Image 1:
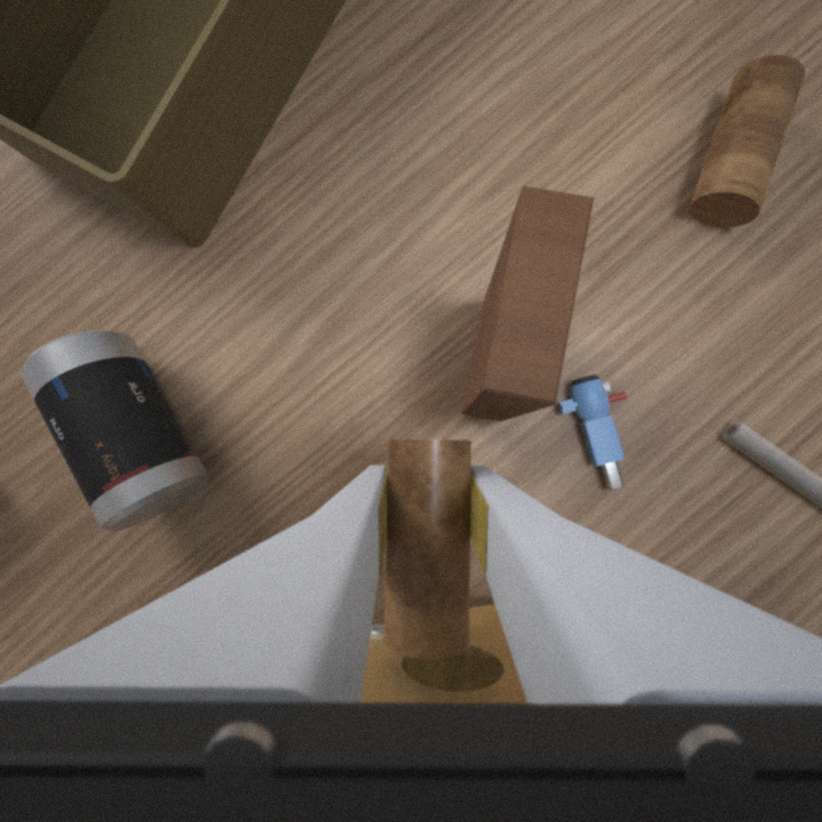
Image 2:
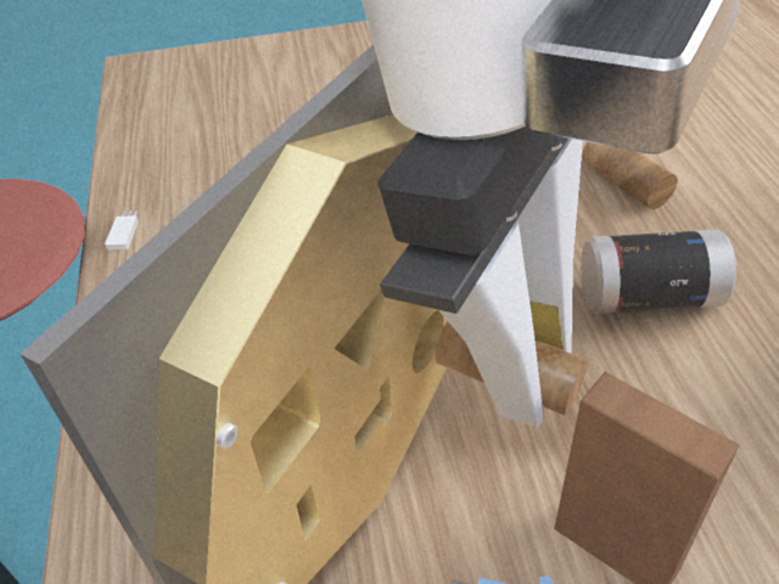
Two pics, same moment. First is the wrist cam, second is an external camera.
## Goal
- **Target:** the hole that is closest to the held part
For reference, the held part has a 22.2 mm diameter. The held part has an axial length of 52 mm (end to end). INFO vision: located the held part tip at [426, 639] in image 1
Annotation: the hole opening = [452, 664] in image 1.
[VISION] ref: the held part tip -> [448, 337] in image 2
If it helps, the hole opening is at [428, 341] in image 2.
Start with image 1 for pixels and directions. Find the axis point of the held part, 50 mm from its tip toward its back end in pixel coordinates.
[429, 448]
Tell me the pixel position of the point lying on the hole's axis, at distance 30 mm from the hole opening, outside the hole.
[453, 545]
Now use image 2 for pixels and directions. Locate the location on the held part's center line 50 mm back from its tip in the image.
[570, 385]
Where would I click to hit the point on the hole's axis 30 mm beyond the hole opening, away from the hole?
[500, 370]
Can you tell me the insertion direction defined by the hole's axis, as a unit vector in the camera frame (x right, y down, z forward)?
[-0.87, -0.33, 0.38]
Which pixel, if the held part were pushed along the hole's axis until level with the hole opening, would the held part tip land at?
[436, 333]
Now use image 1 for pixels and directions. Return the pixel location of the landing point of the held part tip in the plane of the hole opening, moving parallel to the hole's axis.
[426, 660]
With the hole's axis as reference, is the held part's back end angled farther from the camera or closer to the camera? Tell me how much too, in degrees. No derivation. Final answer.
0°
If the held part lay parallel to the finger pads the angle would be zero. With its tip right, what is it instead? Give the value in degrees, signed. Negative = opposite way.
-1
